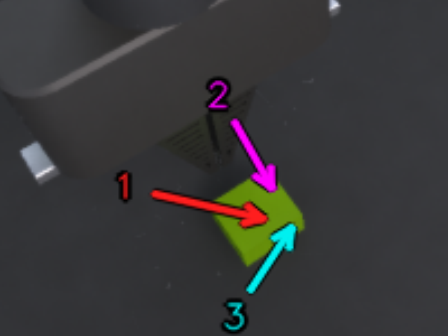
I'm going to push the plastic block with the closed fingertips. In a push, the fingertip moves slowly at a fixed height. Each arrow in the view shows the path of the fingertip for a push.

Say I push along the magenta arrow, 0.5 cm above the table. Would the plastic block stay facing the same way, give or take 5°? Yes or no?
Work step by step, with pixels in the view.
The push goes from (234, 122) to (271, 187).
In the view, it goes mostly down.
The center of mass is at (257, 216).
The push's line passes right of the center of mass.
Pushing down, right of the center of mass, turns it clockwise.
Answer: No
